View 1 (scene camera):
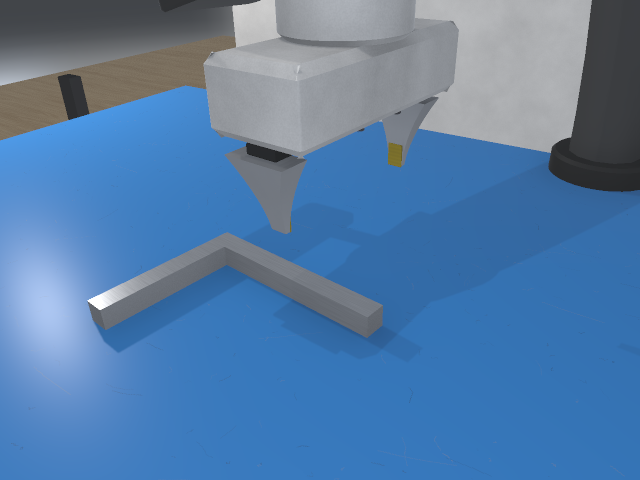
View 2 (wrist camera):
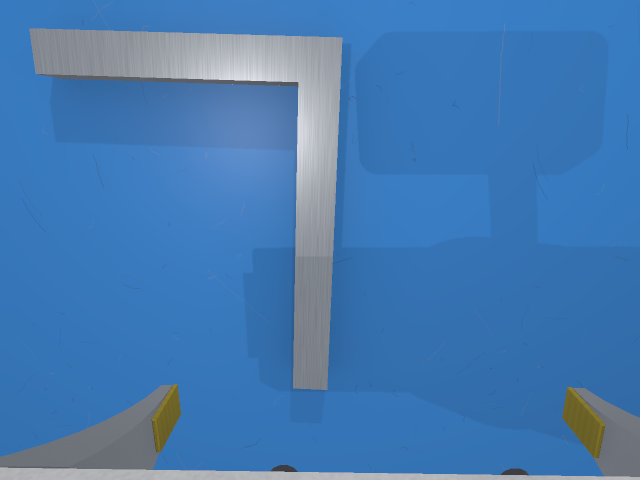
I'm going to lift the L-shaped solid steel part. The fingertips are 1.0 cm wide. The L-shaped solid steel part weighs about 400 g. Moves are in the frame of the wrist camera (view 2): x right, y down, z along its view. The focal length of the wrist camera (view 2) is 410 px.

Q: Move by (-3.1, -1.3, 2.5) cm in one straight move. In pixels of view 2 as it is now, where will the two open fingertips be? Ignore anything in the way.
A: (114, 331) and (425, 331)

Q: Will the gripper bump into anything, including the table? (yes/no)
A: no

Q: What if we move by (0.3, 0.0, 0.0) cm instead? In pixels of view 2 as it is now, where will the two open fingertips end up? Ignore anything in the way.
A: (189, 398) and (574, 402)

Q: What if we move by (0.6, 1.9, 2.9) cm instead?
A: (226, 419) and (531, 423)

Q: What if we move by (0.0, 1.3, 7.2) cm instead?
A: (234, 365) and (467, 366)

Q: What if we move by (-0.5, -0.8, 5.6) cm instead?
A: (214, 328) and (469, 329)

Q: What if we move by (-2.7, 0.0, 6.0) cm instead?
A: (165, 342) and (413, 343)
